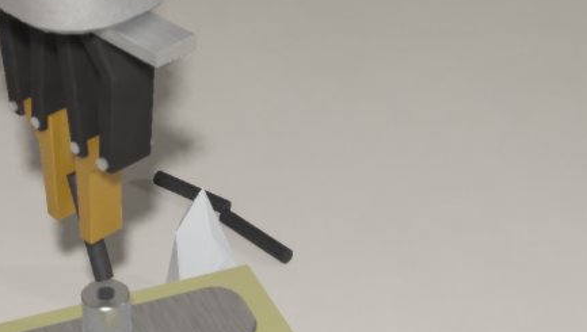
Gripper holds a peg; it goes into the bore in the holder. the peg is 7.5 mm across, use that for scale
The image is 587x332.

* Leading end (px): (104, 277)
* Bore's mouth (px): (105, 293)
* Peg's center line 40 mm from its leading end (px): (77, 180)
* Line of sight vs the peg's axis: 72.1°
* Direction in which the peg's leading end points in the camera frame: [0.25, 0.96, 0.15]
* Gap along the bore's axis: 7.7 mm
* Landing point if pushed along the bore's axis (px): (105, 293)
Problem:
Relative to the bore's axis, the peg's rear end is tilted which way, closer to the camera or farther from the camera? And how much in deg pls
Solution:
Farther, 19.6°
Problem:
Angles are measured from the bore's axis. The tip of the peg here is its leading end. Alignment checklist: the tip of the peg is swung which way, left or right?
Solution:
right
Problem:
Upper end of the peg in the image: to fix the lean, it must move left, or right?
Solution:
right
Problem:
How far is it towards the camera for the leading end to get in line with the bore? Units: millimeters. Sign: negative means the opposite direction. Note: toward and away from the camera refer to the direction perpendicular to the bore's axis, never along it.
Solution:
-0.2
